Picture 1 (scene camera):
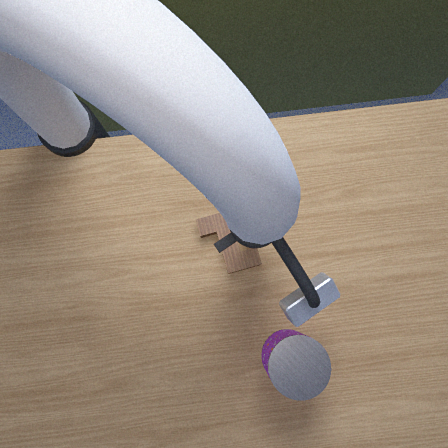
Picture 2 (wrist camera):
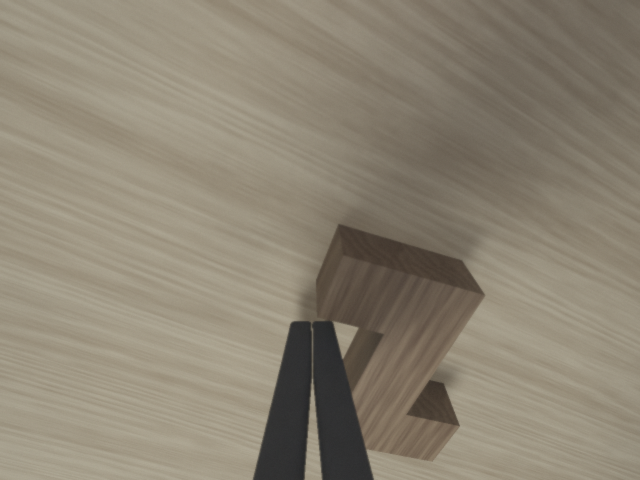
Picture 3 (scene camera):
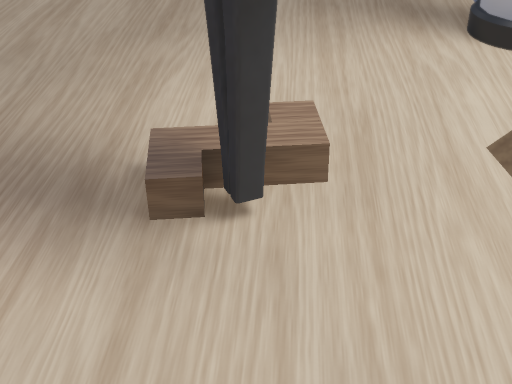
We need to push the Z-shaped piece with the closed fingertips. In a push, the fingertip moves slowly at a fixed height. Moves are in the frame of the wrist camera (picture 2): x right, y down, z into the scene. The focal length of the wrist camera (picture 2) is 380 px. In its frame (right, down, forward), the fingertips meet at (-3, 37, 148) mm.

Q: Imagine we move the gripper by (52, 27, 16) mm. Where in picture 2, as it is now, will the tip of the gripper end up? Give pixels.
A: (432, 388)

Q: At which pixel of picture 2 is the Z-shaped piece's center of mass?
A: (390, 355)

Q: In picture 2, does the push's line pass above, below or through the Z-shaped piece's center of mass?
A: Below it

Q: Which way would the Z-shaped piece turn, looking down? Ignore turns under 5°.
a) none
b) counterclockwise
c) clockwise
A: b
